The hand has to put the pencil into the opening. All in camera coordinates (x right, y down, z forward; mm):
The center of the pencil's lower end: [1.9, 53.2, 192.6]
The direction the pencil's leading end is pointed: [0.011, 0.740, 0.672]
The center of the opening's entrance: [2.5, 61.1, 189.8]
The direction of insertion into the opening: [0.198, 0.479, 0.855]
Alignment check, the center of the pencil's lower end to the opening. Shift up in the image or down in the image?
down
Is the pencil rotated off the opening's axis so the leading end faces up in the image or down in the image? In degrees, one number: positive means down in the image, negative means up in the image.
19
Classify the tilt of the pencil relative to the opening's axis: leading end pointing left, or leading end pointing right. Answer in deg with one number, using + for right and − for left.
-10
